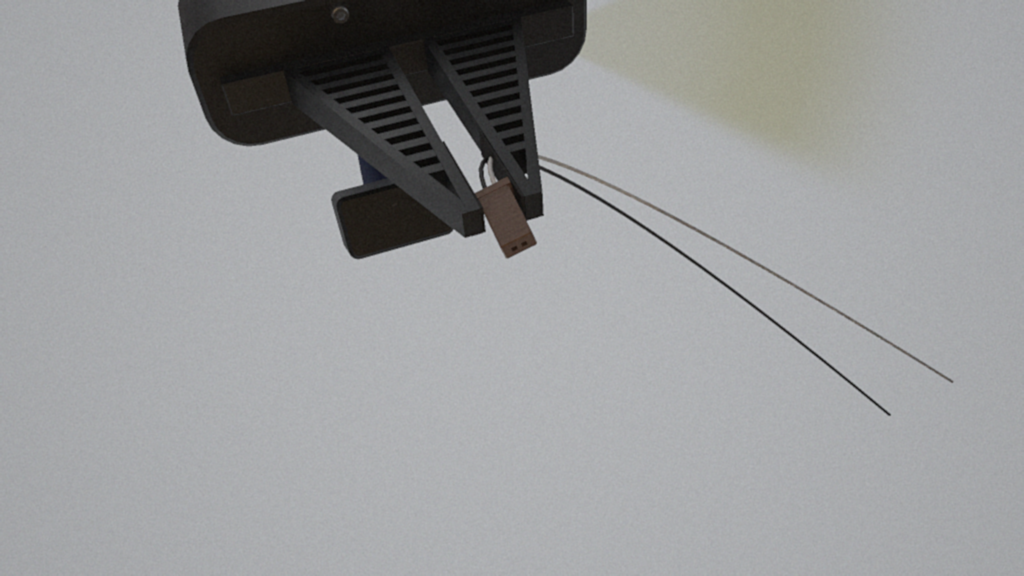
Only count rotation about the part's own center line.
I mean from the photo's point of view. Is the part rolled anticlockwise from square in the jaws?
yes

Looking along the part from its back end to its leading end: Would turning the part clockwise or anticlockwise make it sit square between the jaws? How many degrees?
anticlockwise, 17°

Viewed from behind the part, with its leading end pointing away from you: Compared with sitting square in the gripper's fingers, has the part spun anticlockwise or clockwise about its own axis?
clockwise
